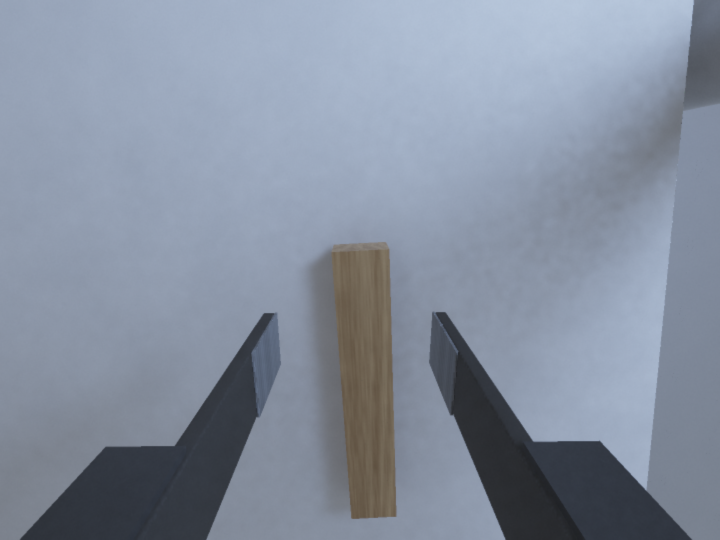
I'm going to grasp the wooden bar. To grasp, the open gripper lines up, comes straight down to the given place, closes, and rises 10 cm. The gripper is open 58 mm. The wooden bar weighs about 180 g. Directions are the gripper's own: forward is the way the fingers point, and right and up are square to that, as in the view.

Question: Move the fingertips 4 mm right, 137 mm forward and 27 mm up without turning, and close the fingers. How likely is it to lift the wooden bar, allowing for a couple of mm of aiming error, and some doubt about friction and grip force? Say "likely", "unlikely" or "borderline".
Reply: unlikely

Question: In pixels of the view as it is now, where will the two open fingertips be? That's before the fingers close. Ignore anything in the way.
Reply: (322, 222) and (398, 222)

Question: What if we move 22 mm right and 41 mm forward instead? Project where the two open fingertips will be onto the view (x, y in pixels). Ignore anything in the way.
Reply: (340, 300) and (454, 299)

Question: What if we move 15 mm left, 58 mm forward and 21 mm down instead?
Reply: (277, 324) and (380, 323)

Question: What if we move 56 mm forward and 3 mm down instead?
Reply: (302, 295) and (407, 294)
